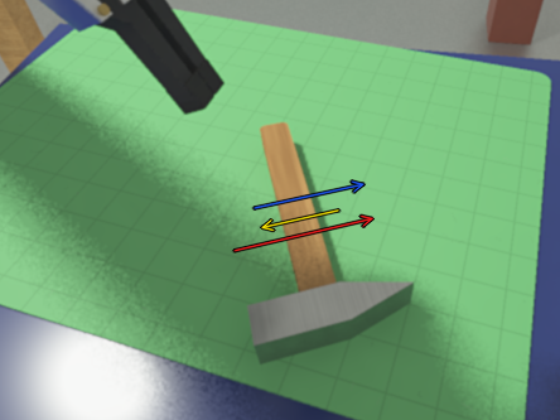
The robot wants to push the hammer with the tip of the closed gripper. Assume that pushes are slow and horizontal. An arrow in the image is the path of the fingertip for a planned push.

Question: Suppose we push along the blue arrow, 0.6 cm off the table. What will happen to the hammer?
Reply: It slides, and turns clockwise by about 35° (seen from above).
